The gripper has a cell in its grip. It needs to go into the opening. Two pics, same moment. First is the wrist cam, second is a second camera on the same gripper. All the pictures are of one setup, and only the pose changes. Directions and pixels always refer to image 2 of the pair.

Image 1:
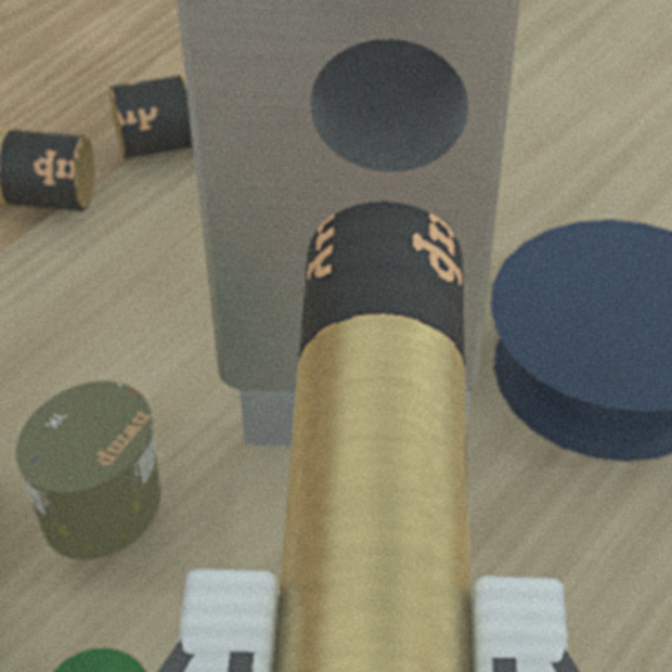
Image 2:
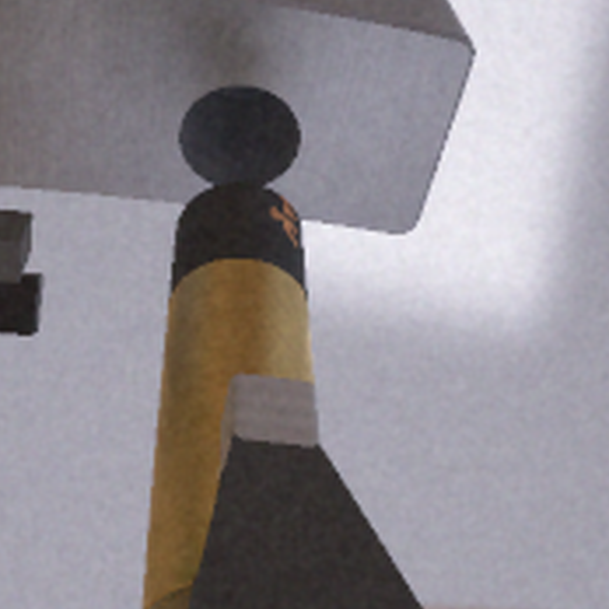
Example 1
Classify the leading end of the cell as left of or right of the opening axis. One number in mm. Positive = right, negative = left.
0.0

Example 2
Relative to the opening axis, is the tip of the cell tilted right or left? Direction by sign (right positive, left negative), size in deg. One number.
0
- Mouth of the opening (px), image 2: (239, 139)
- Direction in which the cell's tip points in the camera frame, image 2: [0.00, -0.79, 0.62]

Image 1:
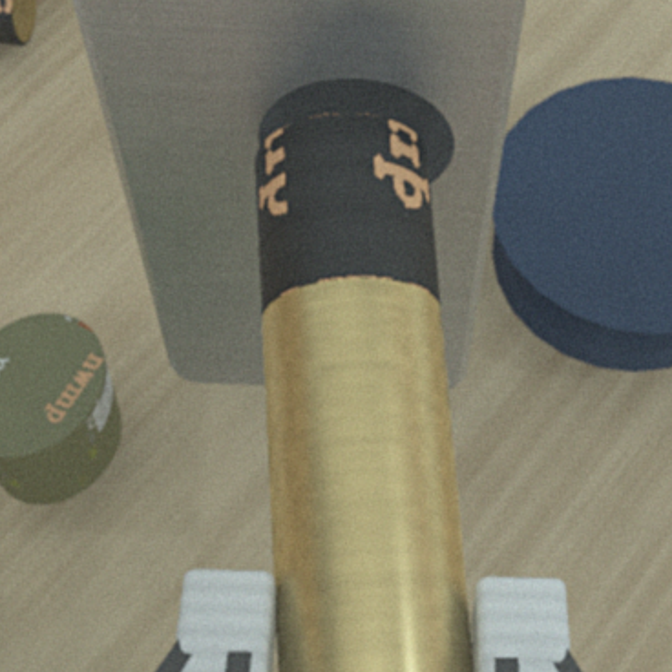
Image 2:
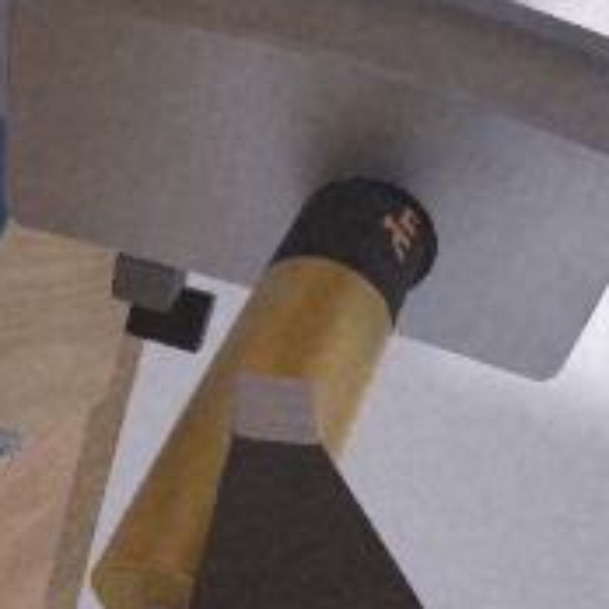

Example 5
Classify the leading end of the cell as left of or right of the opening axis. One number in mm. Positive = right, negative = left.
-0.9

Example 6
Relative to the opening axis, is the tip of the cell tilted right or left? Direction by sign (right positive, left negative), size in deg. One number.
6
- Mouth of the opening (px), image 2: (365, 240)
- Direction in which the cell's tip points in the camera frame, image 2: [0.36, -0.76, 0.54]

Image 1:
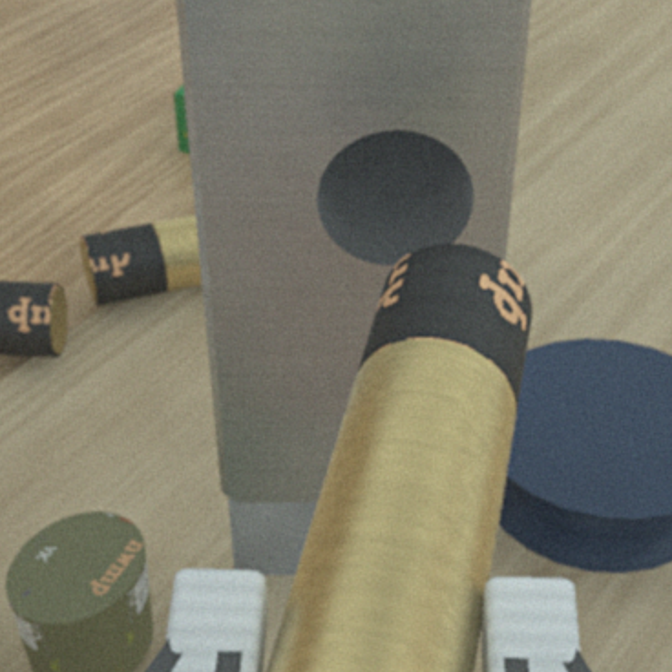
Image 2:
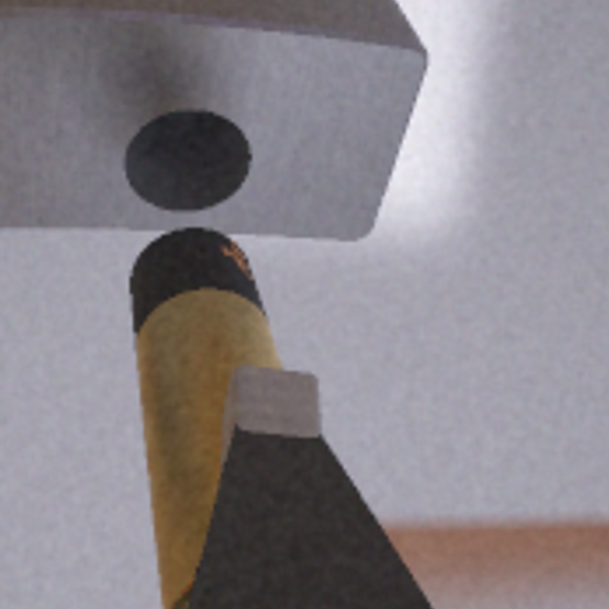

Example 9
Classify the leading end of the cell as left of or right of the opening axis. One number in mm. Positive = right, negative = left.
-1.9

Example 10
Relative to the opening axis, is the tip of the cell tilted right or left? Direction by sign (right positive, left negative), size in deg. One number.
-2
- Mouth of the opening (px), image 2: (188, 162)
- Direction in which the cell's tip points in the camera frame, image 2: [-0.15, -0.69, 0.71]

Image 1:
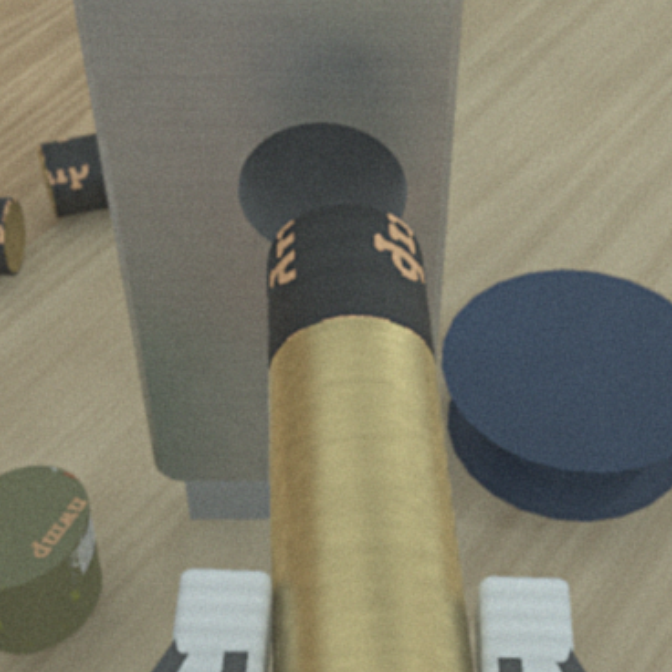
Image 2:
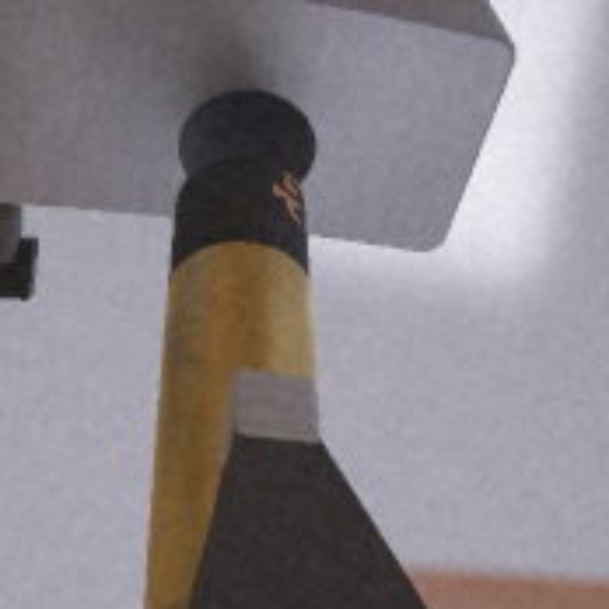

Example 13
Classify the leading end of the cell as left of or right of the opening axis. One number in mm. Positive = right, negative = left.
-1.1

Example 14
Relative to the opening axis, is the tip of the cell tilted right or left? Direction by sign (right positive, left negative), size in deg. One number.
0
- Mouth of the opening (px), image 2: (247, 148)
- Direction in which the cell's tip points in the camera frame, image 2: [0.00, -0.84, 0.55]
